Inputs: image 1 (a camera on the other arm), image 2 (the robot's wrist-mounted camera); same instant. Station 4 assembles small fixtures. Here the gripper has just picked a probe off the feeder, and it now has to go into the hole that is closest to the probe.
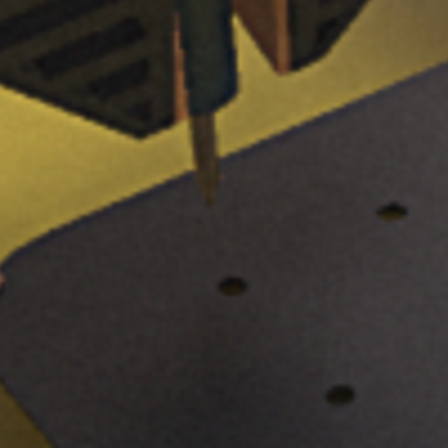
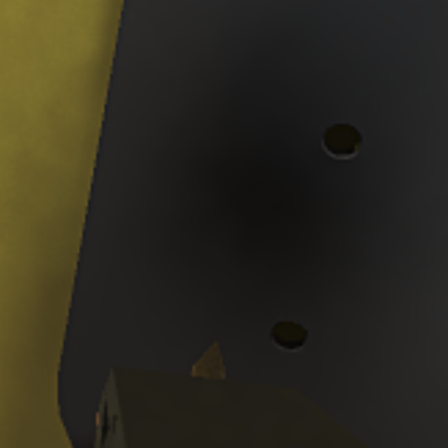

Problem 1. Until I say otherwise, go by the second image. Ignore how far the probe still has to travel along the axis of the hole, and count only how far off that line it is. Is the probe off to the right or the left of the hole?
It's off to the left.
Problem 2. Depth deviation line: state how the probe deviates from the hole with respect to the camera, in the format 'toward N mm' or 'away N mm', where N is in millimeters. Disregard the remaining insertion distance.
toward 3 mm
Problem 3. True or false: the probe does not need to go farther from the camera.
False
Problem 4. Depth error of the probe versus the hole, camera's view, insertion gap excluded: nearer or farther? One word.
nearer
